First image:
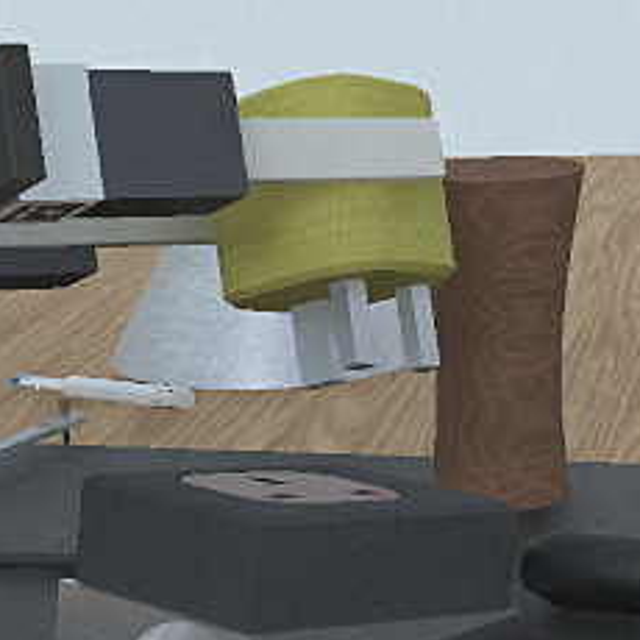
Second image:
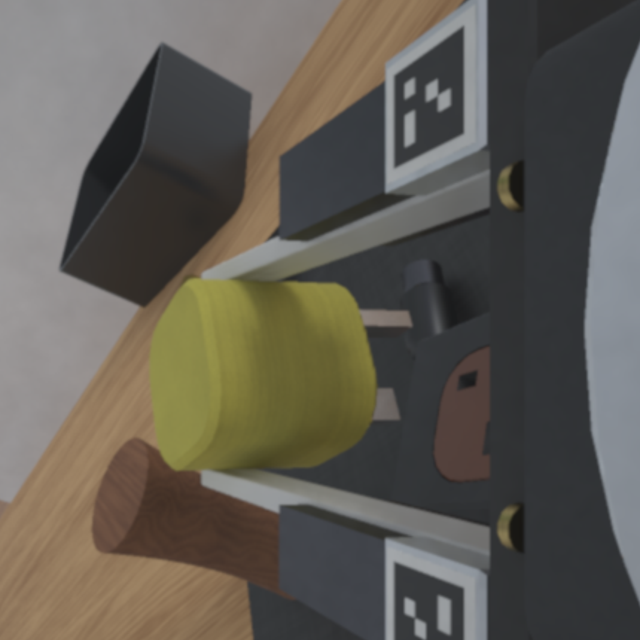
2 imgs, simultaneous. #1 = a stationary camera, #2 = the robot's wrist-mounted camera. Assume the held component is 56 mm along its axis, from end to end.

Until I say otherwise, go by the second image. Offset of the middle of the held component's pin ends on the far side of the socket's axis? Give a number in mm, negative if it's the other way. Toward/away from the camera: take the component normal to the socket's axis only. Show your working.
The second image: leading end at (386, 378), socket at (495, 407)
The first image: leading end at (353, 379), socket at (291, 486)
Let g be the gap along the axis, d the offset away from the second image's camera, and s the offset downward in the second image
s ≈ 2.3 mm
In the second image it looks 24.5 mm out along the axis: 0.8 g + 0.6 d = 24.5
In the first image it looks 10.6 mm across the axis (right is positive): 0.95 d - 0.32 s = 10.6
Solving: g = 21.7 mm, d = 11.9 mm
=> +11.9
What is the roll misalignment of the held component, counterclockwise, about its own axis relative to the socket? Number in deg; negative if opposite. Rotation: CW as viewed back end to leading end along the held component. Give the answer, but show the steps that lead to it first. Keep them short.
Across its leading end, its midline runs from (375, 337) to (396, 422)
Matched to the socket, that would run from (380, 334) to (391, 423)
So it's rolled about 10° counterclockwise
=> +10
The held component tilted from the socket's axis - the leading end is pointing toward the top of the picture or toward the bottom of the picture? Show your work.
Leading end at (386, 378)
50 mm back along its center line: (198, 377)
If it were straight, that would be at (203, 313)
The difference has a component of 60.7 px toward the bottom of the picture
At about 4.22 px/mm, that's 60.7 / 4.22 = 14.4 mm
Its back end leans asin(14.4 / 50) = 17° that way, so its leading end points toward the top of the picture
=> Up
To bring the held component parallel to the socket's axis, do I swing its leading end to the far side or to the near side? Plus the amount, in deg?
8 degrees to the near side
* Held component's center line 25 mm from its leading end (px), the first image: (335, 255)
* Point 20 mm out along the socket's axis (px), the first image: (299, 386)
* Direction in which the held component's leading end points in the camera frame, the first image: [0.14, 0.99, -0.02]
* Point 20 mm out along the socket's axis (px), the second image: (421, 381)
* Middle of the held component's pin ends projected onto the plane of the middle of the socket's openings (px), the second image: (461, 405)
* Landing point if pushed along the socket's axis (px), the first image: (343, 486)
